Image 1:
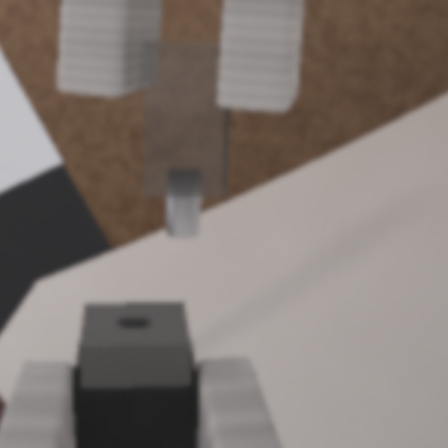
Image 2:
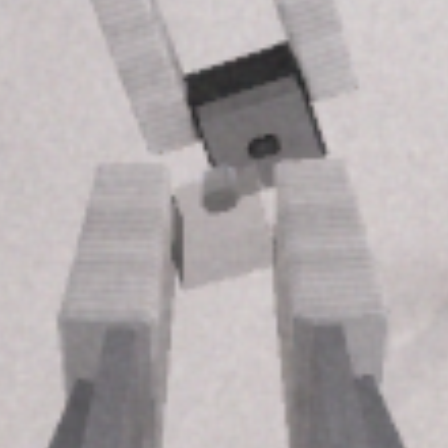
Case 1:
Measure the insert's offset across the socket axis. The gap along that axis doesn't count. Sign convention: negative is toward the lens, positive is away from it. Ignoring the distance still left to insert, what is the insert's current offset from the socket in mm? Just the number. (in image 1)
-5.3
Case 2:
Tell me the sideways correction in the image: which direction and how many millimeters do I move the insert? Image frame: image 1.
Left, 7.9 mm
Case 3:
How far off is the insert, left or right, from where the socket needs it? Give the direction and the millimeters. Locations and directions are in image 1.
7.9 mm right
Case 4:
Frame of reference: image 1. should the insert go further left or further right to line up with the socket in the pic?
further left
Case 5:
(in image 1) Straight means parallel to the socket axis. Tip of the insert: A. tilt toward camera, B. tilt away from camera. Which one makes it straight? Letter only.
A
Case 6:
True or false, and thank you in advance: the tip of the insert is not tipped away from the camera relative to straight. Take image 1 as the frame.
False
